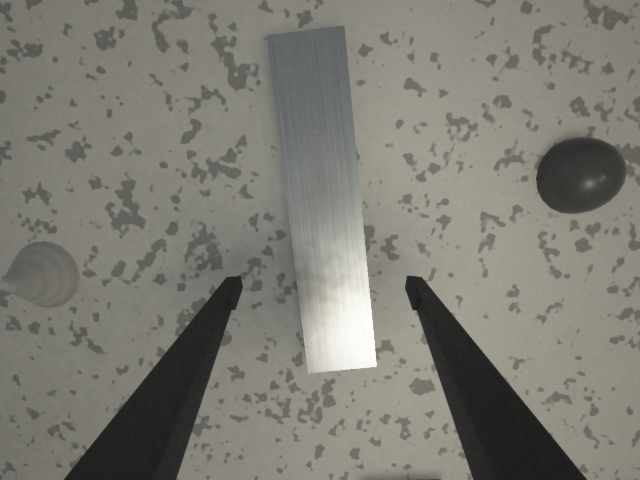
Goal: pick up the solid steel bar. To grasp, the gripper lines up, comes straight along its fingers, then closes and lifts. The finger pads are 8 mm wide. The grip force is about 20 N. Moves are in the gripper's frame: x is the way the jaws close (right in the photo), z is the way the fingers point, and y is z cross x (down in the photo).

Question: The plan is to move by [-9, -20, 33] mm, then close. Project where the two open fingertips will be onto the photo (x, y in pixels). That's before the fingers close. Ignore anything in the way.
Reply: [234, 214] and [381, 214]

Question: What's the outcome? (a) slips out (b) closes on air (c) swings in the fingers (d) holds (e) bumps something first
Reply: d

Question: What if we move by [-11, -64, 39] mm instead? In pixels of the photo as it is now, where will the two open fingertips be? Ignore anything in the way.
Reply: [219, 131] and [383, 129]

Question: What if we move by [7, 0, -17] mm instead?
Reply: [249, 306] and [431, 306]

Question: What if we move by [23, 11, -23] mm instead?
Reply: [284, 332] and [463, 332]

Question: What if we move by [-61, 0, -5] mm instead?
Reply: [114, 288] and [281, 288]
